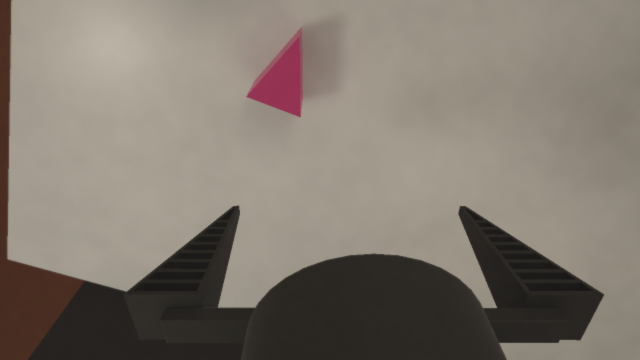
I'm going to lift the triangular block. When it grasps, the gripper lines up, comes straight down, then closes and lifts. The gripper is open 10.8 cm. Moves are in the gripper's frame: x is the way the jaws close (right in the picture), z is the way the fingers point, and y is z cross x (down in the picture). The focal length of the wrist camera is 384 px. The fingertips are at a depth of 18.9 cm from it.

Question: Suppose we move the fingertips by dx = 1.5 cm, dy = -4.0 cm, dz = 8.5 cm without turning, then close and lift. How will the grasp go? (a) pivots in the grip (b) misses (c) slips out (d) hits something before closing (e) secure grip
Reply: d
